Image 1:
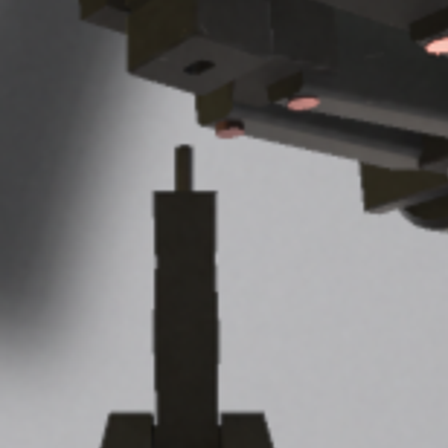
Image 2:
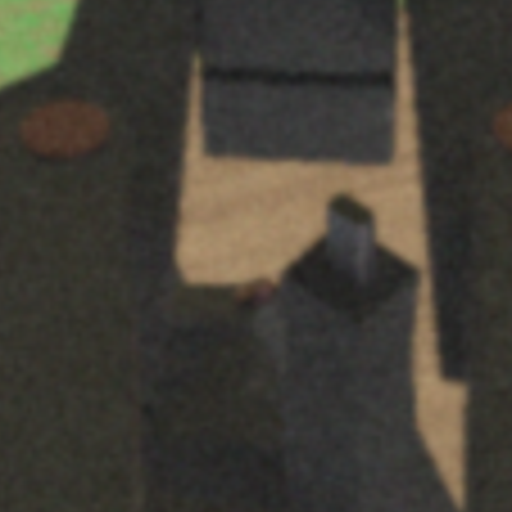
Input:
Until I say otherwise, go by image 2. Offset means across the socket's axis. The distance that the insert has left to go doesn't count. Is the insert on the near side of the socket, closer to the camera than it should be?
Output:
Yes
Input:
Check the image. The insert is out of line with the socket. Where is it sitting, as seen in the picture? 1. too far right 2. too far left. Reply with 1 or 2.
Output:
1
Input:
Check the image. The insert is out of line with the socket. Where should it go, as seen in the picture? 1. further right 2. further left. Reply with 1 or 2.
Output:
2
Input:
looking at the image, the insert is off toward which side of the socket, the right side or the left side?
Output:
the right side
